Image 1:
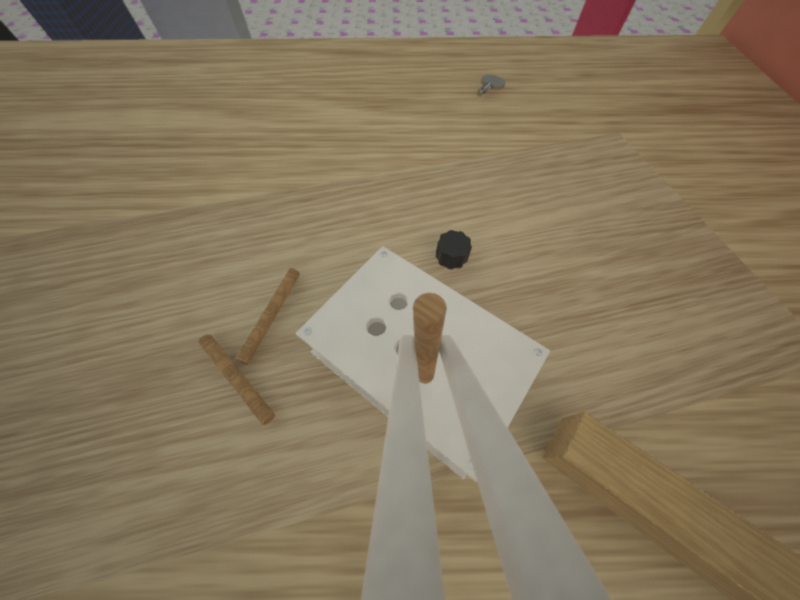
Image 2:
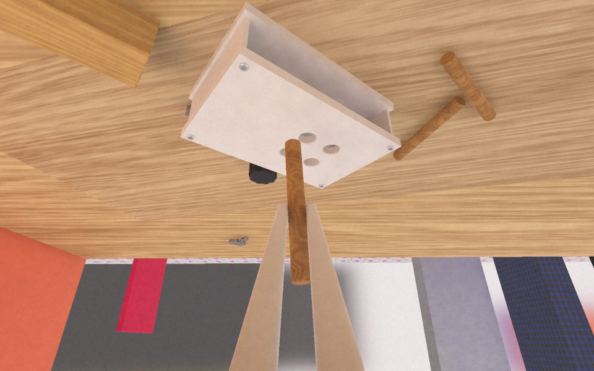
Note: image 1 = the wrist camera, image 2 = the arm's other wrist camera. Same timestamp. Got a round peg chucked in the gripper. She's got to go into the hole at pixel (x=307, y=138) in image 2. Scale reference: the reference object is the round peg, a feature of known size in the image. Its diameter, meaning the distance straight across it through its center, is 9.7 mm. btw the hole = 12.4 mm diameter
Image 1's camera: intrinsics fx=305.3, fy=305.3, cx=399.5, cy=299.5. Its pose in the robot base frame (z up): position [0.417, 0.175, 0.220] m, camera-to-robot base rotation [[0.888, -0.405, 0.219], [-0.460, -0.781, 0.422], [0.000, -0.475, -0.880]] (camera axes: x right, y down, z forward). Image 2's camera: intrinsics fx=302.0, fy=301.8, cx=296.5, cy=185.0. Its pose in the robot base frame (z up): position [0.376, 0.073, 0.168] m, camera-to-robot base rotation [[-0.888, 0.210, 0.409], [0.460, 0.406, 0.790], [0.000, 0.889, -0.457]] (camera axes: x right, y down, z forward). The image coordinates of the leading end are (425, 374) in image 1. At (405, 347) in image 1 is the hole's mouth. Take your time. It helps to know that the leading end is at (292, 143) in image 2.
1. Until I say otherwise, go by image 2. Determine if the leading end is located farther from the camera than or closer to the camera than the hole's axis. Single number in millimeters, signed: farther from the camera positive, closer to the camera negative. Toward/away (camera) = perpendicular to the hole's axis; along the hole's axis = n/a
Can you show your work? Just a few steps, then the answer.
Image 2: leading end at (292, 143), hole at (307, 138)
Image 1: leading end at (425, 374), hole at (405, 347)
Let g be the gap along the axis, d the offset away from image 2's camera, and s the offset to the right in image 2
s ≈ -9.5 mm
In image 2 it looks 2.5 mm out along the axis: 0.81 g + 0.59 d + 0.02 s = 2.5
In image 1 it looks -13.4 mm out along the axis: 0.33 g + 0.94 d - 0.06 s = -13.4
Solving: g = 19.0 mm, d = -21.5 mm
=> -21.5
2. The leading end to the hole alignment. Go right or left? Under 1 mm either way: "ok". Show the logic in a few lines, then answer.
Leading end at (292, 143), hole at (307, 138)
Gap along the axis ≈ 18.9 mm
Pushed straight in, it lands at (292, 118)
Its miss has a component of 14.2 px left
Scale that way ≈ 1.5 px/mm
Offset = 14.2 / 1.5 = 9.5 mm
=> Right
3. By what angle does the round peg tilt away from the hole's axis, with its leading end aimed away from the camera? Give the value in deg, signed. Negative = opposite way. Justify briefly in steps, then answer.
Leading end at (292, 143)
50 mm back along its center line: (297, 219)
If it were straight, that would be at (292, 220)
The difference has a component of 0.9 px closer to the camera
At about 0.67 px/mm, that's 0.9 / 0.67 = 1.3 mm
Its tail end leans asin(1.3 / 50) = 1° that way, so its leading end points farther from the camera
=> 1
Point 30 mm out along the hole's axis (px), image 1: (406, 328)
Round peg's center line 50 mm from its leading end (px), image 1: (427, 343)
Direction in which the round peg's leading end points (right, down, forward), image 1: [0.06, 0.45, 0.89]
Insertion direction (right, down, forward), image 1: [0.00, 0.48, 0.88]
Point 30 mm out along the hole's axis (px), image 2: (307, 176)
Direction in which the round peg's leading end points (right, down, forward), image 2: [-0.06, -0.88, 0.48]
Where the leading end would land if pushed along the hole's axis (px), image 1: (422, 383)
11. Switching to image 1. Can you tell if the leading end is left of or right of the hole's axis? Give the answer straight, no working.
Right
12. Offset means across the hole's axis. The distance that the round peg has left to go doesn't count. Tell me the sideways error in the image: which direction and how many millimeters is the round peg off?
Right, 13.0 mm
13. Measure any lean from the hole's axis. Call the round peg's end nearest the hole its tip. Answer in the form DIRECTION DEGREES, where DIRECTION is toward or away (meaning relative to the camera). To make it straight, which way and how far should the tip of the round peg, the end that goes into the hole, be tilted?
toward 2
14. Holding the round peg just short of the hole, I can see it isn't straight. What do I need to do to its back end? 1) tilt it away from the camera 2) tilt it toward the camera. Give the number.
1
